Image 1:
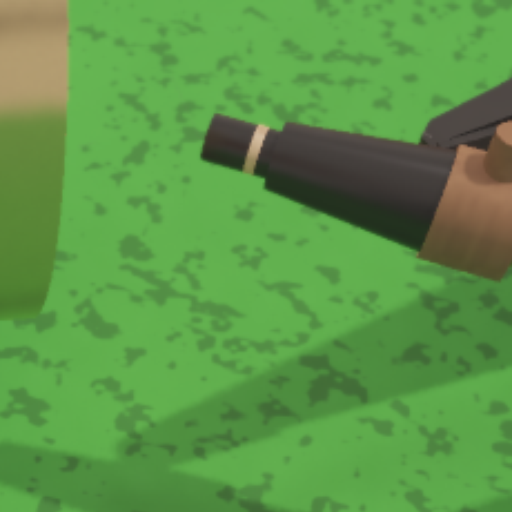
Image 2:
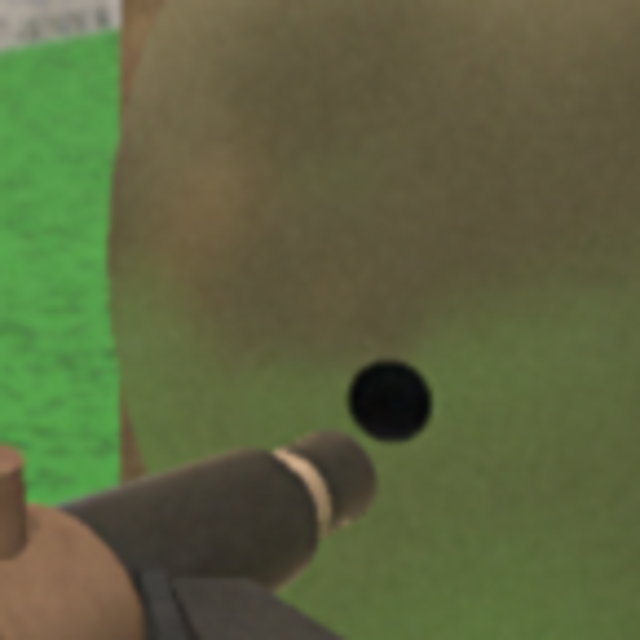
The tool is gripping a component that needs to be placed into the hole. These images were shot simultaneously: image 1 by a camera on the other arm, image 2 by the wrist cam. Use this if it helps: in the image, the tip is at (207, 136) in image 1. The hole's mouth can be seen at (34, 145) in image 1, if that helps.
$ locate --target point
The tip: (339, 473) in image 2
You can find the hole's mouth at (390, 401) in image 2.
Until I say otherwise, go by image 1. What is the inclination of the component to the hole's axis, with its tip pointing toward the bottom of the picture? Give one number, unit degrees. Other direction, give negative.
-19
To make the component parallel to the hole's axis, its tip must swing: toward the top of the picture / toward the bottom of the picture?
down
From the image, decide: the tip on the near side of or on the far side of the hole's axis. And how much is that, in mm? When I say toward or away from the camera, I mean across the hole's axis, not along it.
near side, 1.6 mm
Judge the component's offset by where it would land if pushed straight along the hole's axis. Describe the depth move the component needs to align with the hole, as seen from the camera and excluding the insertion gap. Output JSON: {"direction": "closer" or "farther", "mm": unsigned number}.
{"direction": "farther", "mm": 1.6}
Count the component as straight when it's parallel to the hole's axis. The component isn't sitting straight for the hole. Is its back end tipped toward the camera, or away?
Toward
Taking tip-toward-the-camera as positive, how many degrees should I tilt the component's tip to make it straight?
21 degrees
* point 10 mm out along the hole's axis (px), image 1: (116, 139)
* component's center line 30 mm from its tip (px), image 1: (452, 206)
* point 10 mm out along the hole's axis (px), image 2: (378, 439)
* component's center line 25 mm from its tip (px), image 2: (87, 606)
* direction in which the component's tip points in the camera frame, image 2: [0.67, -0.11, 0.74]
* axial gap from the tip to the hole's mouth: 20.8 mm
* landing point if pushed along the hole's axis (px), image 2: (368, 391)
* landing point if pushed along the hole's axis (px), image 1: (36, 148)
